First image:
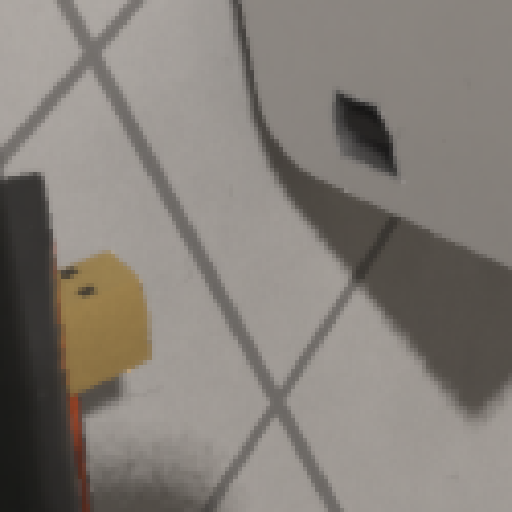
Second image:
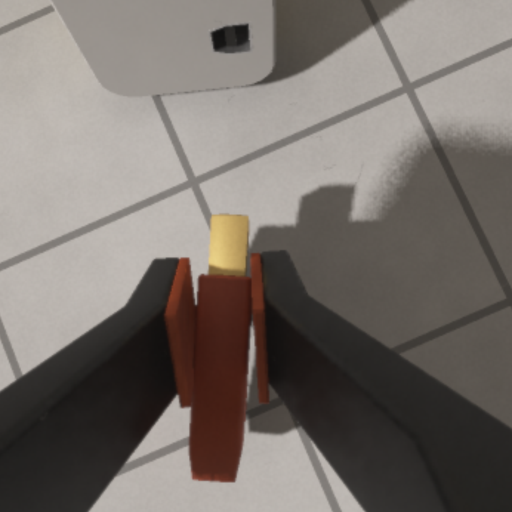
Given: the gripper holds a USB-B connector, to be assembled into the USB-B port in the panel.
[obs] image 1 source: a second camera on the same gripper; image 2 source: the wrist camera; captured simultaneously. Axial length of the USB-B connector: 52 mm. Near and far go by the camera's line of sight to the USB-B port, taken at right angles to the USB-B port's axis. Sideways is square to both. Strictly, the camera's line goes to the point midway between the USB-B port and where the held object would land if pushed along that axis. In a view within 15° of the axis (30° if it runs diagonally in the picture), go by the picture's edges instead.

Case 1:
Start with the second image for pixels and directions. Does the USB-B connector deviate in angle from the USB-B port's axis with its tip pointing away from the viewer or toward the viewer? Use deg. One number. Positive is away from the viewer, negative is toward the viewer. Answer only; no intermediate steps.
-8
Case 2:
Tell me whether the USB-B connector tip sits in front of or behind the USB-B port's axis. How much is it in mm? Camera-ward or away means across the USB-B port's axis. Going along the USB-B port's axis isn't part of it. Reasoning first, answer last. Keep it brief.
The second image: tip at (231, 217), USB-B port at (230, 39)
The first image: tip at (127, 299), USB-B port at (362, 132)
Let g be the gap along the axis, d the offset away from the second image's camera, and s the offset to the right in the second image
s ≈ -2.9 mm
In the second image it looks 30.7 mm out along the axis: 0.82 g + 0.58 d + 0.01 s = 30.7
In the first image it looks -1.2 mm across the axis (down is positive): -0.69 d + 0.72 s = -1.2
Solving: g = 38.4 mm, d = -1.3 mm
Answer: 1.3 mm in front
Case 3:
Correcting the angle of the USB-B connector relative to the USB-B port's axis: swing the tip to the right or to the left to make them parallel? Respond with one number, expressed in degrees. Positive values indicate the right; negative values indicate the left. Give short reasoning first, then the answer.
Tip at (231, 217)
50 mm back along its center line: (216, 462)
If it were straight, that would be at (250, 470)
The difference has a component of 35.4 px to the left
At about 5.02 px/mm, that's 35.4 / 5.02 = 7.1 mm
Its back end leans asin(7.1 / 50) = 8° that way, so its tip points to the right
Answer: -8
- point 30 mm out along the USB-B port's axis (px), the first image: (183, 273)
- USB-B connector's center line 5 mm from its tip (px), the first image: (85, 317)
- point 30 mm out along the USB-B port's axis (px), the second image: (242, 178)
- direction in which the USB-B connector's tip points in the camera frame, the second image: [0.06, -1.00, -0.06]
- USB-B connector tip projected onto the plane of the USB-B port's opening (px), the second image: (216, 36)
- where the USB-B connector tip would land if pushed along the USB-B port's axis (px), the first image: (368, 113)
